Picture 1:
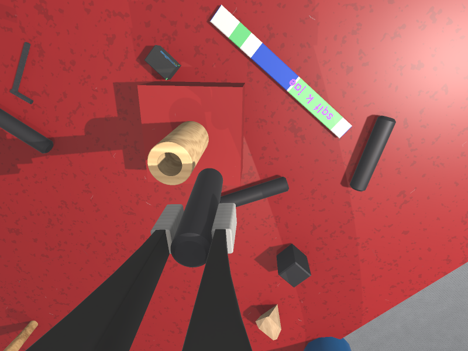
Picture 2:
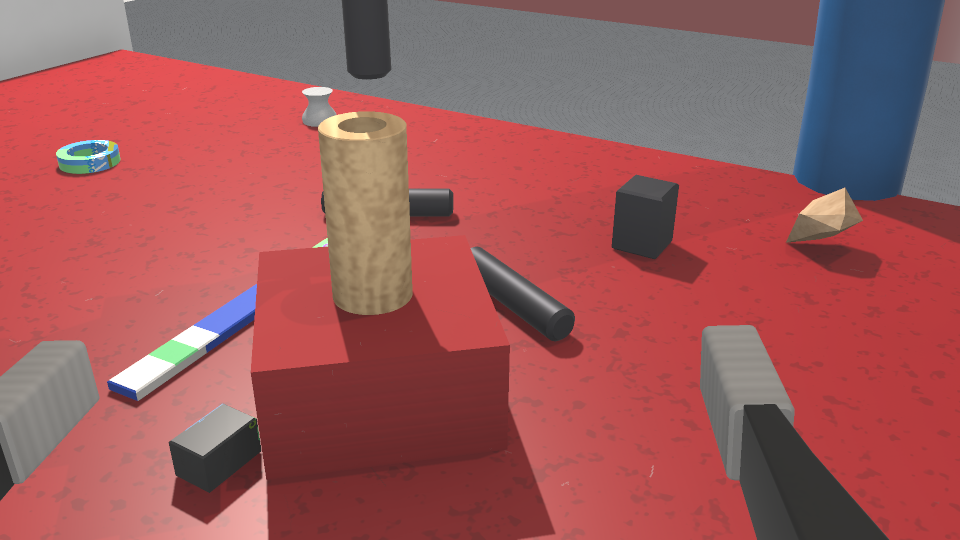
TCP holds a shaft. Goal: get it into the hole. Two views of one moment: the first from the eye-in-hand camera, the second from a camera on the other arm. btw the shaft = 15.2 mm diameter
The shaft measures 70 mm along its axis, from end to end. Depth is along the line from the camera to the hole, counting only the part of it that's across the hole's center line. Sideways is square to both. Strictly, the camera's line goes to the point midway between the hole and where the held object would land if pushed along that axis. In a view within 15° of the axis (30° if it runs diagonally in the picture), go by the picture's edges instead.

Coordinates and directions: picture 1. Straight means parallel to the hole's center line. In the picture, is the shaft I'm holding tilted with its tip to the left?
Yes
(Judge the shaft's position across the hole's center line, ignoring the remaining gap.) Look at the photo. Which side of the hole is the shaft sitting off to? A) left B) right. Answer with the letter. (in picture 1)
B
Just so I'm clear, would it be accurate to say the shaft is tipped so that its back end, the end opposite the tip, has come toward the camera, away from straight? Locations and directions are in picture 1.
Yes
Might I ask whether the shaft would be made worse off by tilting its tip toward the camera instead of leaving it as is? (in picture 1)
No
